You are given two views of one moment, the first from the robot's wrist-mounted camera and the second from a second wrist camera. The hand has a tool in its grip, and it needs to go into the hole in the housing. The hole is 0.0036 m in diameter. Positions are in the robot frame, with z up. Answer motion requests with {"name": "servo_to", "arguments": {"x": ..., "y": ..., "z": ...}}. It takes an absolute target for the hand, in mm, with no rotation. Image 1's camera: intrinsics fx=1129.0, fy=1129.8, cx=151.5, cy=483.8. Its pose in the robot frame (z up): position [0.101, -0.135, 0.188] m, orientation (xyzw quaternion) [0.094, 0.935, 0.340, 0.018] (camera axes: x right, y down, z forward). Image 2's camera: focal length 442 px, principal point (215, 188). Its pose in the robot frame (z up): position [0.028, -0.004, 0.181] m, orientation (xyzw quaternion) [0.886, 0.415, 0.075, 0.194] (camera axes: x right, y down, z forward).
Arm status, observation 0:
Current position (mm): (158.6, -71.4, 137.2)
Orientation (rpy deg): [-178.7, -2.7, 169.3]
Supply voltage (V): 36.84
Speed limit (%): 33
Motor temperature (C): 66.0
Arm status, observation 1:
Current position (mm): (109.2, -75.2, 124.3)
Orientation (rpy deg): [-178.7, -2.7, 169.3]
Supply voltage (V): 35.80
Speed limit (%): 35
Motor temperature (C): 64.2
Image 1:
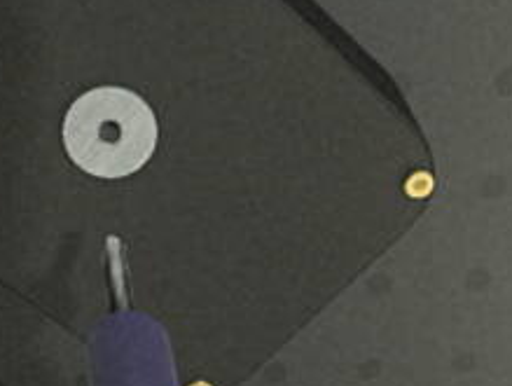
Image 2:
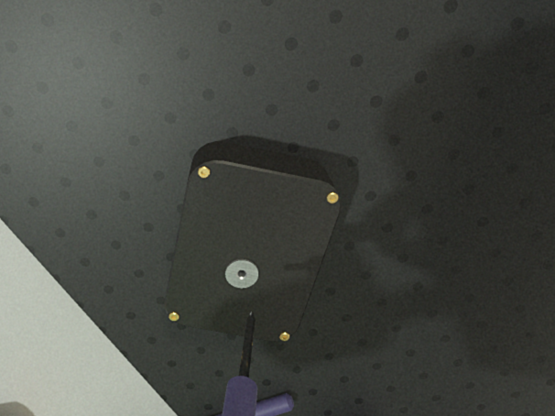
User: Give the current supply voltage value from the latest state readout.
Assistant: 35.80 V
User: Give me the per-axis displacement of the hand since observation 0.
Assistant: (-49.4, -3.8, -12.9)
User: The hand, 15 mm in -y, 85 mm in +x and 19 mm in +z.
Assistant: {"name": "servo_to", "arguments": {"x": 194.2, "y": -90.2, "z": 143.3}}
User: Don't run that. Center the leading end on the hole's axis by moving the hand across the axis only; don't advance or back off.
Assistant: {"name": "servo_to", "arguments": {"x": 108.6, "y": -78.6, "z": 124.3}}
